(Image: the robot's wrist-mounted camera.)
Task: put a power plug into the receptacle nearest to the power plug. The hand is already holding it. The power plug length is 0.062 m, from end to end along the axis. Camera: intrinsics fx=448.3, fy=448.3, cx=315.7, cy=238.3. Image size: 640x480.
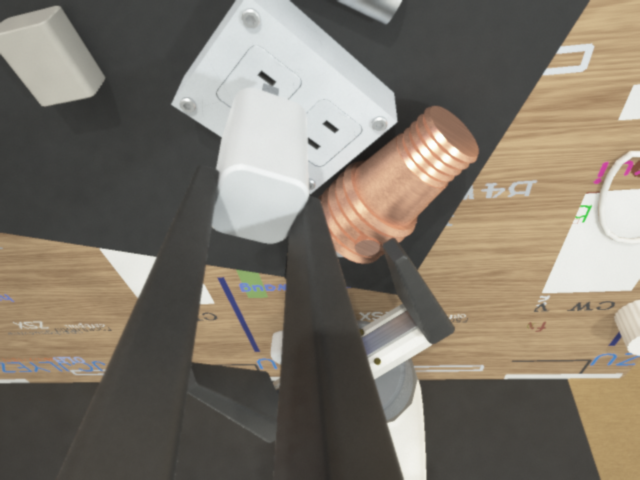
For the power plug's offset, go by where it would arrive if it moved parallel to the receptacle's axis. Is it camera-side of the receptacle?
Yes.
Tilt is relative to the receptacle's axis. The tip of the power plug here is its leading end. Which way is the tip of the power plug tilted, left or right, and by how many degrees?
Left, 4 degrees
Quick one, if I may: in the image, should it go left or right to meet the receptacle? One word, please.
left
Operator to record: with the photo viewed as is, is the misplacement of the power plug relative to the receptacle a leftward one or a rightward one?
Rightward
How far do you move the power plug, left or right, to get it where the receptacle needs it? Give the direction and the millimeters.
4.0 mm left
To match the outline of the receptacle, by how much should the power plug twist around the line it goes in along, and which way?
Clockwise, 18°.
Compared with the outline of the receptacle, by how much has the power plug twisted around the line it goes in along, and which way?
Anticlockwise, 18°.
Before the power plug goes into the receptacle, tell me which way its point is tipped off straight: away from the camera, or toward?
Away
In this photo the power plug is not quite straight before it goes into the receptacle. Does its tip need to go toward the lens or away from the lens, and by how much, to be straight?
Toward the lens, 2°
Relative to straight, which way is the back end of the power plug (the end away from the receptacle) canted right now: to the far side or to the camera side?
Camera side
